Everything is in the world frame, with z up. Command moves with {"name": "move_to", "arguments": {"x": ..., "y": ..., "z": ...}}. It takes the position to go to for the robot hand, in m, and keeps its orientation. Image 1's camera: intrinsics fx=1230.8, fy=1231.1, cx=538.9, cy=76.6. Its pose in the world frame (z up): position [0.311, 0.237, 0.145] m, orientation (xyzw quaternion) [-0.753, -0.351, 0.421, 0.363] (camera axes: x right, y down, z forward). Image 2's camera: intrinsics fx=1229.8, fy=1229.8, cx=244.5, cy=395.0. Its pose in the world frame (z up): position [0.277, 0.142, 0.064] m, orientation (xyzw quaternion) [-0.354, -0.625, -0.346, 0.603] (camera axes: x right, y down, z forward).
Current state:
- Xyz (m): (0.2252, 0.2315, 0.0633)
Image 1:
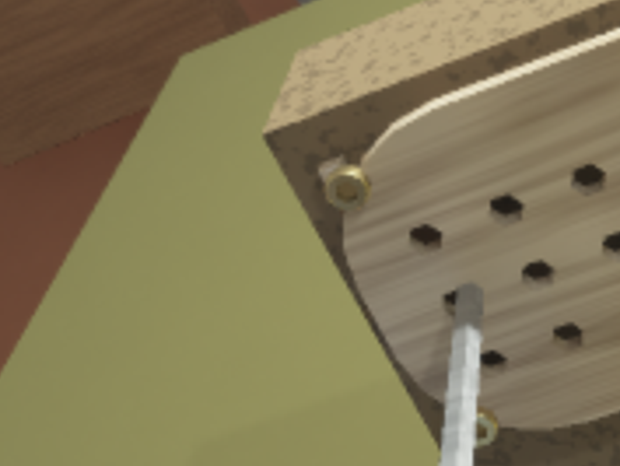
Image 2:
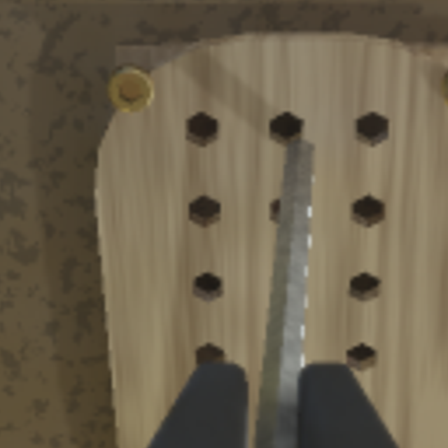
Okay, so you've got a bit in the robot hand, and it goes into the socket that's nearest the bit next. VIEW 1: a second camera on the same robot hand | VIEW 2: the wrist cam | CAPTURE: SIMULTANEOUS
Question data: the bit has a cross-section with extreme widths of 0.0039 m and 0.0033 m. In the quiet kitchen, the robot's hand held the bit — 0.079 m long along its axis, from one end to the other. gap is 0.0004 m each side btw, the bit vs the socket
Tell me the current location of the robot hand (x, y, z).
(0.2252, 0.2315, 0.0633)
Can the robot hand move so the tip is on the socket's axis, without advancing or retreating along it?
{"name": "move_to", "arguments": {"x": 0.2242, "y": 0.2294, "z": 0.0616}}
